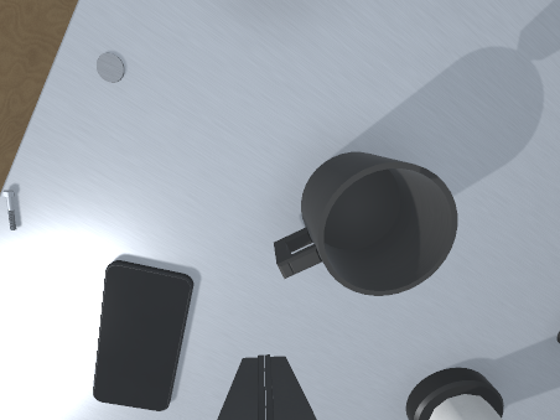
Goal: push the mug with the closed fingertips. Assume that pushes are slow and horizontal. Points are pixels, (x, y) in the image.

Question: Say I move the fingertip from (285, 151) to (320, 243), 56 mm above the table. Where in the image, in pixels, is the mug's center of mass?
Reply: (356, 217)

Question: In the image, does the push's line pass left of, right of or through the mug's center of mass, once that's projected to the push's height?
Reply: Left of it

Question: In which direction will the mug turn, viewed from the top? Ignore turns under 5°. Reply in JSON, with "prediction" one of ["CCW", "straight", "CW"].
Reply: {"prediction": "CCW"}
